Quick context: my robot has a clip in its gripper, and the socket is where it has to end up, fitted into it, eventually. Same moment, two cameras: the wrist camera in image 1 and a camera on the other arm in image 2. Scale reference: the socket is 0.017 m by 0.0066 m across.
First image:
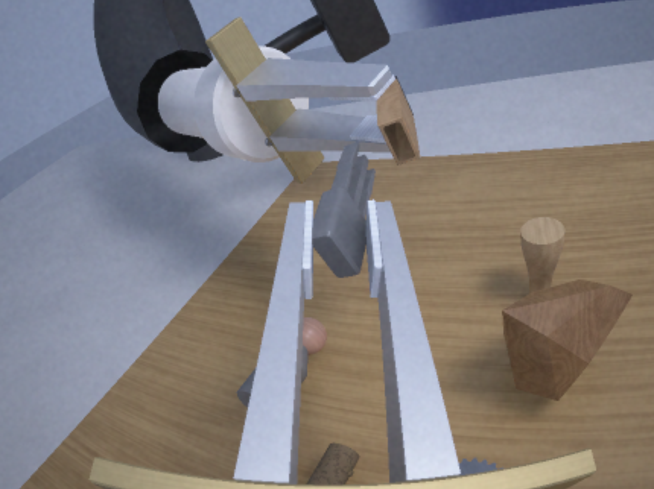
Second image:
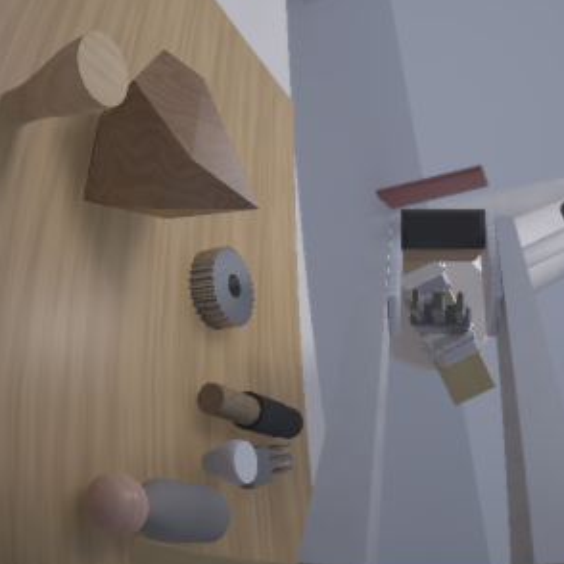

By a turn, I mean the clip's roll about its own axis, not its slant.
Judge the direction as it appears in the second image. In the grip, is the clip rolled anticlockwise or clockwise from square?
clockwise
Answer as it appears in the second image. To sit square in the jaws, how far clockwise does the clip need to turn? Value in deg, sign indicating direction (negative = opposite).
-29
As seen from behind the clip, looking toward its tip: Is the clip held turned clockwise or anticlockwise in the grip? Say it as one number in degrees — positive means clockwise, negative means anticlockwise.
-29
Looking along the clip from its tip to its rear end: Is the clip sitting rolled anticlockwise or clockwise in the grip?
clockwise
